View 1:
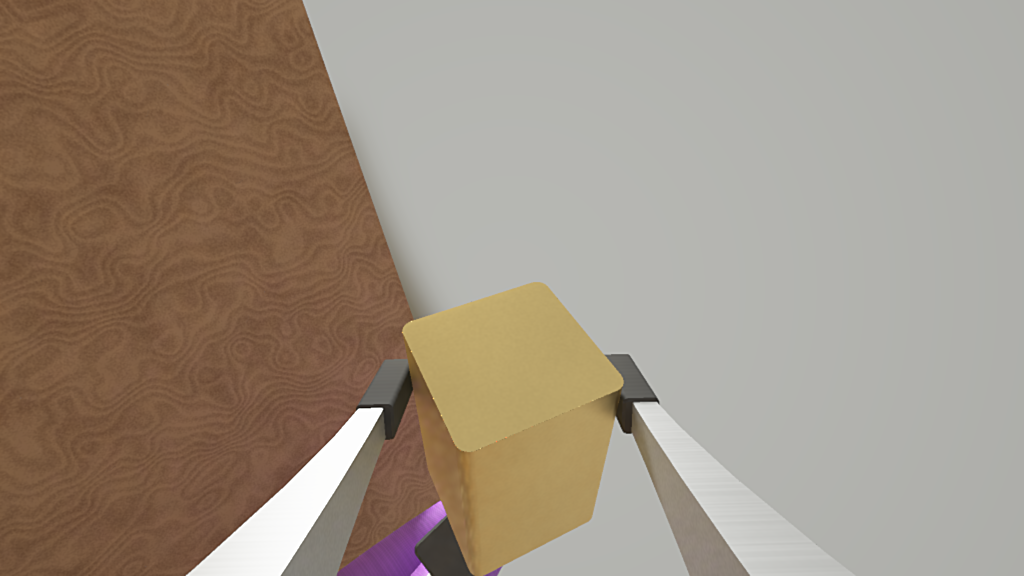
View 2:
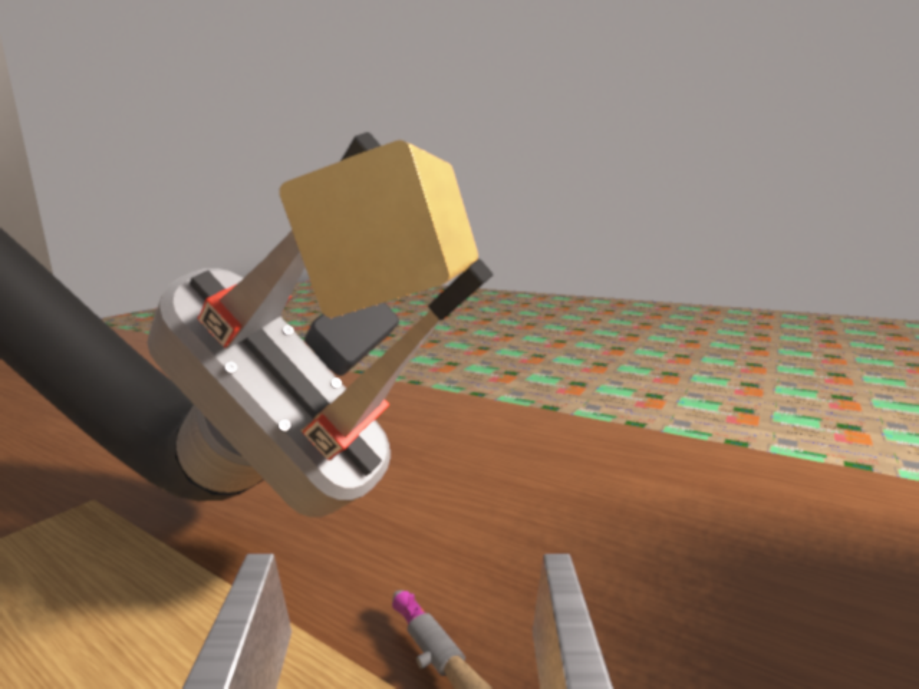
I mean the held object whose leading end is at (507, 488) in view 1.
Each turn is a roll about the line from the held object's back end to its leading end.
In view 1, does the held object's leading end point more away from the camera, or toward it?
away
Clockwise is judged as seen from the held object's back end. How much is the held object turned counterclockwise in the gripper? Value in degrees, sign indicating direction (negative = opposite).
25
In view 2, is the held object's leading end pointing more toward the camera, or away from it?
toward
